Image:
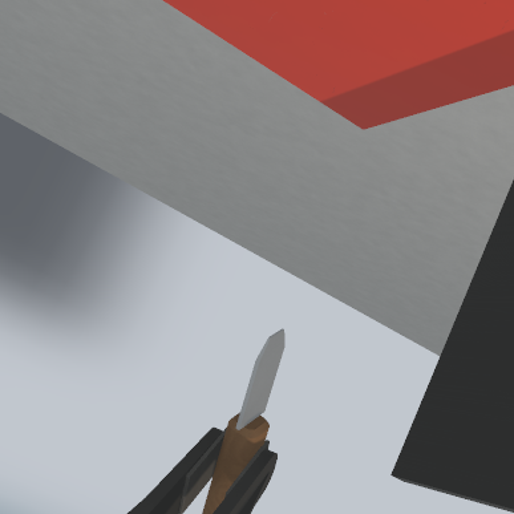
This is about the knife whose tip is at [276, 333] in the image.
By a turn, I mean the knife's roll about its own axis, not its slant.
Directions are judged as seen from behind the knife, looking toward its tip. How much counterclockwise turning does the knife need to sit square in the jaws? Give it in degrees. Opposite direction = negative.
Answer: -11
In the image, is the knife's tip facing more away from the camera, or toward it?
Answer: Toward
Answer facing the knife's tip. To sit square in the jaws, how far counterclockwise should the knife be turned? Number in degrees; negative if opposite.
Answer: 11
